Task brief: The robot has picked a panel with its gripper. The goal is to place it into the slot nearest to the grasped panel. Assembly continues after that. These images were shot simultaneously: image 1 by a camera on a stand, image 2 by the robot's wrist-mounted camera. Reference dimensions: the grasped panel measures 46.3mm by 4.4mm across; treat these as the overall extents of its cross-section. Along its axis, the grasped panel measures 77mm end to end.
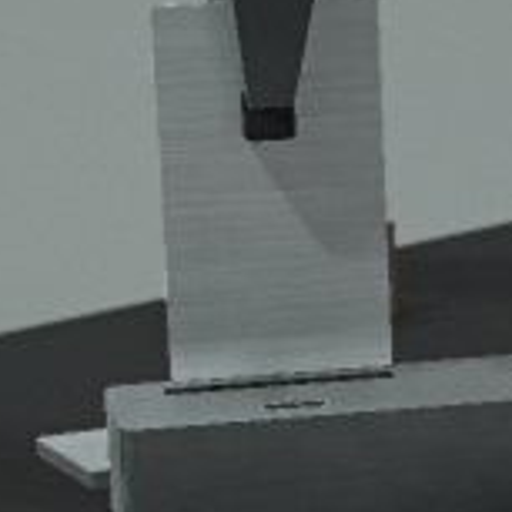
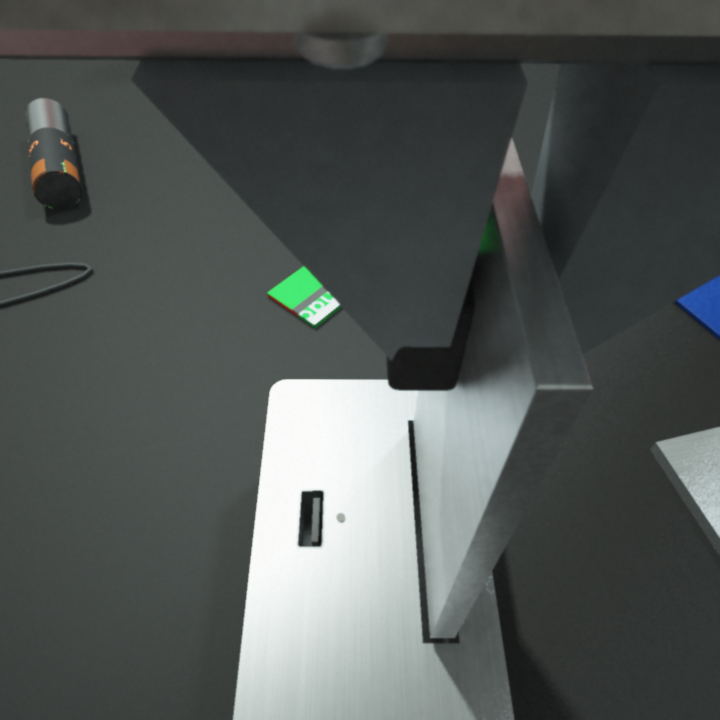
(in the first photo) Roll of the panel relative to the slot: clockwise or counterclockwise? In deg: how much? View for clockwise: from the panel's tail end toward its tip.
0.0°
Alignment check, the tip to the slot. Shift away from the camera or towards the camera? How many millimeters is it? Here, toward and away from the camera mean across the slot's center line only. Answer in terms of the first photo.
0 mm
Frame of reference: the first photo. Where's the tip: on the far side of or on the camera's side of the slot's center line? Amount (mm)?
0 mm
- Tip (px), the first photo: (281, 372)
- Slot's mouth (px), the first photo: (278, 383)
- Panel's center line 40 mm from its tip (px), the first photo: (272, 181)
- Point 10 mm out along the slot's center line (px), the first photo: (275, 336)
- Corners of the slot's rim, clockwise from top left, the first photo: (161, 389), (389, 371), (395, 377), (164, 395)
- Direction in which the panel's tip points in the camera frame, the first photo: [0.06, 0.97, 0.25]
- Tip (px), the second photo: (431, 516)
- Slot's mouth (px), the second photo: (430, 517)
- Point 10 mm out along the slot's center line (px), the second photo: (435, 496)
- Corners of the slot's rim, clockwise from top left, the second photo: (407, 419), (436, 419), (459, 643), (422, 643)
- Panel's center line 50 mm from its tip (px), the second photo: (470, 366)
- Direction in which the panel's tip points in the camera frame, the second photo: [-0.01, 0.63, 0.78]
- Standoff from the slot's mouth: 2 mm
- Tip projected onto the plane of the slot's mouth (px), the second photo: (430, 521)
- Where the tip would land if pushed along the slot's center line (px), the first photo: (282, 383)
